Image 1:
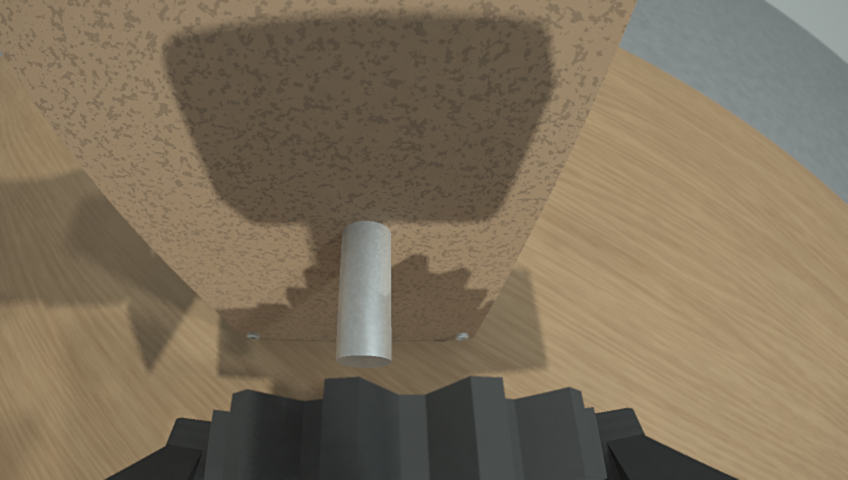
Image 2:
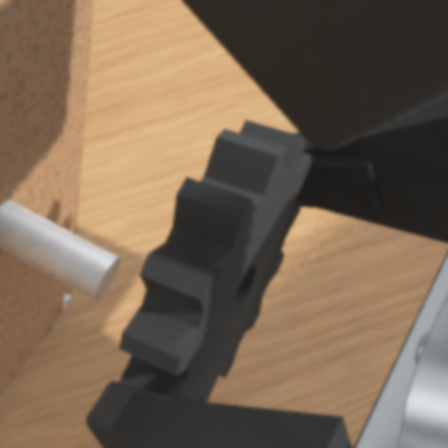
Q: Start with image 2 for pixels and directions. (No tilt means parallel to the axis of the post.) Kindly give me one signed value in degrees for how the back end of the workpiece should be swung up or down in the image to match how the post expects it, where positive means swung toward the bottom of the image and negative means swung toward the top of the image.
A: +5°
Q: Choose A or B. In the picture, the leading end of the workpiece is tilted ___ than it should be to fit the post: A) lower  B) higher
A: A
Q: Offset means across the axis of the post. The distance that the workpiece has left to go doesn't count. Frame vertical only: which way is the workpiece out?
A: Toward the top
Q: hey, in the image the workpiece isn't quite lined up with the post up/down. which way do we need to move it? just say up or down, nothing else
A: down
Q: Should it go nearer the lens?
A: No
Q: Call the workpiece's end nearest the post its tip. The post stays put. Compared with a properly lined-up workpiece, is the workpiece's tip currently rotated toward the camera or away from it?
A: The tip is rotated 8° away from the camera.
